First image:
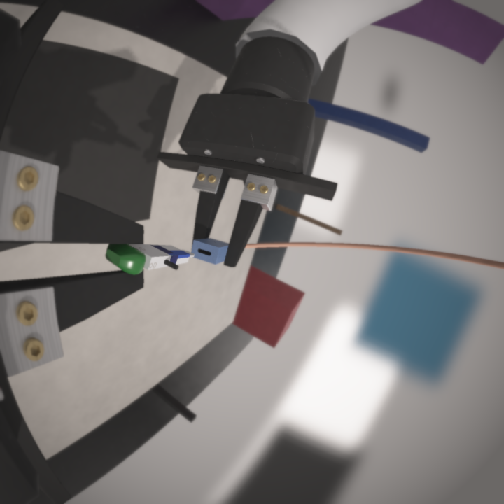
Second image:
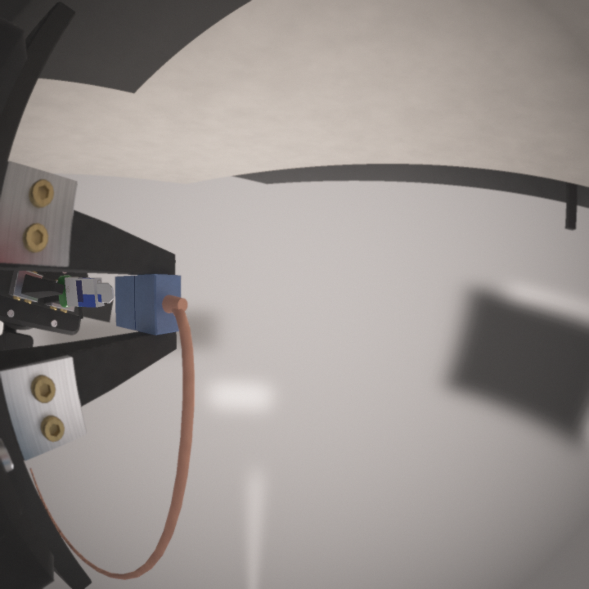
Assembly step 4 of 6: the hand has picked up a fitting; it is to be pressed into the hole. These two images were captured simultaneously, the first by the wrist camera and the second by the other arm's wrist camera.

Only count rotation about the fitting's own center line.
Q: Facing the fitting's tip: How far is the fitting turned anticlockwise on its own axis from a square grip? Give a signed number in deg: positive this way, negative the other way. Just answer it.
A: 20.7
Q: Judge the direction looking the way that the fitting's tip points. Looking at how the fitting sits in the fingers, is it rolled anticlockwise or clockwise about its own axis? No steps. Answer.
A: Clockwise
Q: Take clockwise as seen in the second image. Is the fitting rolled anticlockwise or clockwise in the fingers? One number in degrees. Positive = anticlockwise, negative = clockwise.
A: 20.7
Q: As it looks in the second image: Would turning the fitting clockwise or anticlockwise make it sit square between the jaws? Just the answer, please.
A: Clockwise
